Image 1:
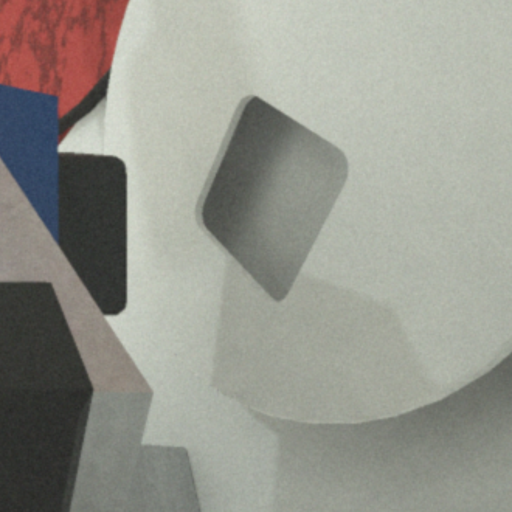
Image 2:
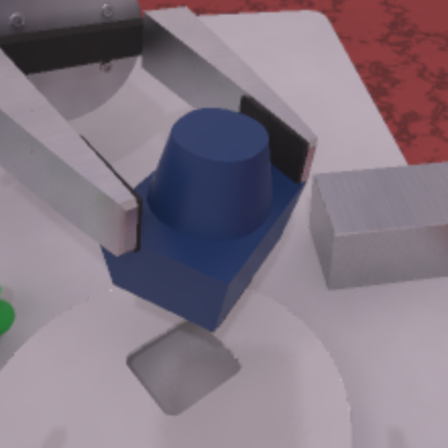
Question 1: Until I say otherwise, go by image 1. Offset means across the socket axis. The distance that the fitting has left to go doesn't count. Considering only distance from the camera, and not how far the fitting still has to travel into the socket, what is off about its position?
It is too far from the camera

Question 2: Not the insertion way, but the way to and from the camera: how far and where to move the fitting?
3.4 mm closer to the camera

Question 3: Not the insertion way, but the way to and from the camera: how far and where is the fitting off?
3.4 mm too far from the camera

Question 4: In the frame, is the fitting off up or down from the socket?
down

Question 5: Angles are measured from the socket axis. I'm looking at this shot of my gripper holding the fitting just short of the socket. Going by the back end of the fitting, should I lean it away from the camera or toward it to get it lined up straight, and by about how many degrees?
Toward the camera, 7°

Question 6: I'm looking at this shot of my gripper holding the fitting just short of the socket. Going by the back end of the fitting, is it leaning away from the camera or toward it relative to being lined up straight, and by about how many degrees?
Away from the camera, 7°

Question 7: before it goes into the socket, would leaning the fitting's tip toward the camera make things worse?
yes

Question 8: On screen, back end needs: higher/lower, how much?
Higher, 6°

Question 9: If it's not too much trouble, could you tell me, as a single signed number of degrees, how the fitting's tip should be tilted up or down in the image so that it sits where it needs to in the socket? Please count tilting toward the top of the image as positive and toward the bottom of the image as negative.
-6°

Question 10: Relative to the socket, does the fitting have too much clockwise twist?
No.

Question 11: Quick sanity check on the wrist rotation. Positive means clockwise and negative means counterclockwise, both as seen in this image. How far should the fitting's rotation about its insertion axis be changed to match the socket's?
25°

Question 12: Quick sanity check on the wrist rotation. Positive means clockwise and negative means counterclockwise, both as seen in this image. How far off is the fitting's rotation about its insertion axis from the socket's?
-25°

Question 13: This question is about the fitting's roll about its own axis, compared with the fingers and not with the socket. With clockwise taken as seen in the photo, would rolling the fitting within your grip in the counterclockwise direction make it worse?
Yes

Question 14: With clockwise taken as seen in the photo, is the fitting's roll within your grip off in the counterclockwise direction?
Yes
